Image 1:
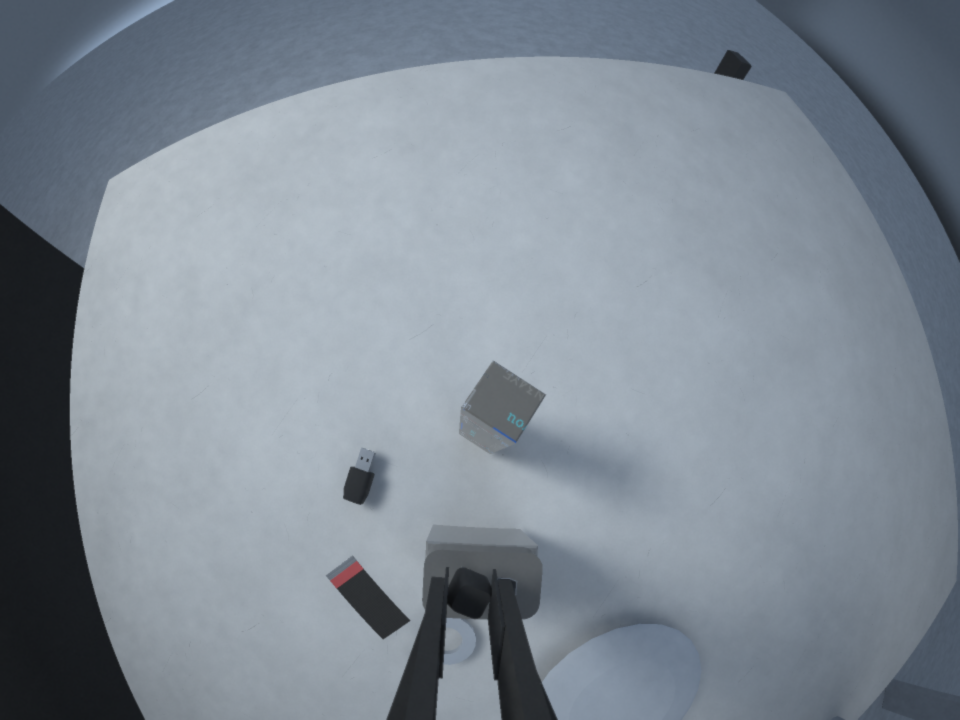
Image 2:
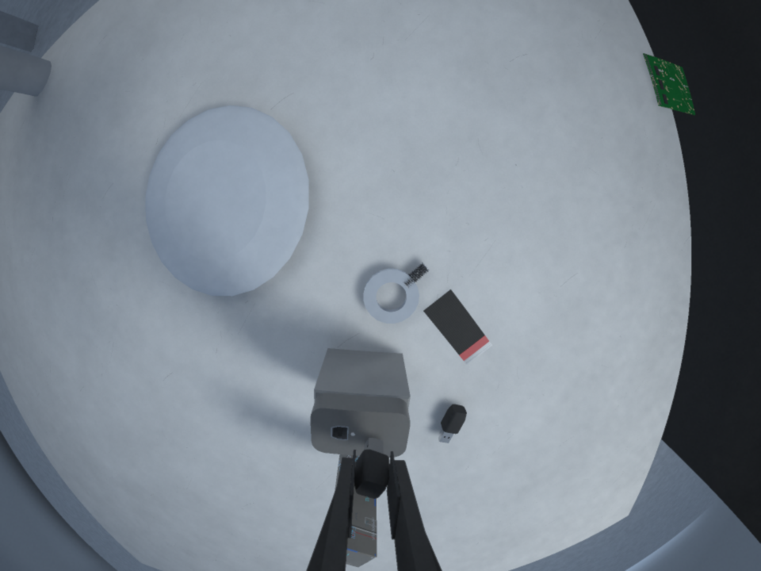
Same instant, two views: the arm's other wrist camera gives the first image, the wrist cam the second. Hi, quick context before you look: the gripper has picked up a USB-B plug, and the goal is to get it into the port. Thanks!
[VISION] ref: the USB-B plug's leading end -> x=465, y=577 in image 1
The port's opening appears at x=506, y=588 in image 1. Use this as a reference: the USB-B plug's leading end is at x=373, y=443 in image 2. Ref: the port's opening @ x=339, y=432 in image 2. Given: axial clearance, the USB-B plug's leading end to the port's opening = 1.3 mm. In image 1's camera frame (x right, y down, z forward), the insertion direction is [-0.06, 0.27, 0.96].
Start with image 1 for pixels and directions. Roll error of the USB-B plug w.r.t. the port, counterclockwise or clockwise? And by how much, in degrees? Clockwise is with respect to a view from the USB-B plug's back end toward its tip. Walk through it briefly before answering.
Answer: Across its tip, its midline runs from x=457, y=574 to x=474, y=580
Matched to the port, that would run from x=456, y=577 to x=475, y=577
So it's rolled about 22° clockwise
So: clockwise, 22 degrees
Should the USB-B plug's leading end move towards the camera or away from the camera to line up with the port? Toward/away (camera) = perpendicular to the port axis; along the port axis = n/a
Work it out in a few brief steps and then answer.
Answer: Image 1: tip at x=465, y=577, port at x=506, y=588
Image 2: tip at x=373, y=443, port at x=339, y=432
Let g be the gap along the axis, d the offset away from image 1's camera, and s the offset to the right in image 1
s ≈ -14.7 mm
In image 1 it looks -10.2 mm out along the axis: 0.33 g + 0.94 d + 0.13 s = -10.2
In image 2 it looks 2.9 mm out along the axis: 0.66 g - 0.69 d + 0.29 s = 2.9
Solving: g = 1.2 mm, d = -9.2 mm
So: away
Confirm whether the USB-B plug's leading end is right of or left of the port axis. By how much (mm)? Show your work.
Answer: Tip at x=465, y=577, port at x=506, y=588
Gap along the axis ≈ 1.3 mm
Pushed straight in, it lands at x=465, y=576
Its miss has a component of 36.3 px left
Scale that way ≈ 2.47 px/mm
Offset = 36.3 / 2.47 = 14.7 mm
So: left, 14.7 mm
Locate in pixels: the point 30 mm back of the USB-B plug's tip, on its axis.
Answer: x=470, y=601
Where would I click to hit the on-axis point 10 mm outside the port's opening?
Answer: x=509, y=595
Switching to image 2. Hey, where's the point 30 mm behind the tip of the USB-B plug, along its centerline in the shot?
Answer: x=370, y=488
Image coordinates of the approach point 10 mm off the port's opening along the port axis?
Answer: x=337, y=446
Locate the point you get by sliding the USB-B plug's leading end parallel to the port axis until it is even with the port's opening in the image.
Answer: x=373, y=441
